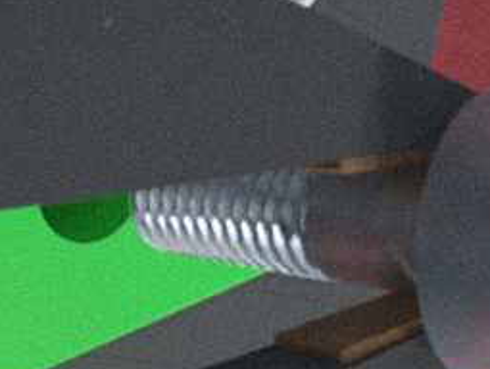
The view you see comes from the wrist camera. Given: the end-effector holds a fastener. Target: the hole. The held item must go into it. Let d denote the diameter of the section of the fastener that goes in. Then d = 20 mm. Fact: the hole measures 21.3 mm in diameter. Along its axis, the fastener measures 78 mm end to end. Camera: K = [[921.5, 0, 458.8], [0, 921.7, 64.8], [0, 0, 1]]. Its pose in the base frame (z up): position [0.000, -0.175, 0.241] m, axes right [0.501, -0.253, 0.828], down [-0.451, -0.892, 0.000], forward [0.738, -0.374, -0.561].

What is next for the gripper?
It's lined up and straight, so slide it straight in.

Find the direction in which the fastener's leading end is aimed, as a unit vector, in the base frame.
[0.00, 0.00, -1.00]

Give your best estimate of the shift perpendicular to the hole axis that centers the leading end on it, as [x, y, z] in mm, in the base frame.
[-0.3, 0.0, 0.0]

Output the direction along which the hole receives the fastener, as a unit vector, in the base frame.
[0.00, 0.00, -1.00]
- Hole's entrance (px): (92, 184)
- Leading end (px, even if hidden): (175, 193)
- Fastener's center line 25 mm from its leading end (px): (282, 206)
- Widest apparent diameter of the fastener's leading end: 109 px
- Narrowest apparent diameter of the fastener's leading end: 86 px
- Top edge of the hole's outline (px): (102, 126)
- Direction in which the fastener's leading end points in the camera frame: [-0.83, 0.00, 0.56]
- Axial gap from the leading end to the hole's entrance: 23.0 mm
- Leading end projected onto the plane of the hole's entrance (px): (93, 183)
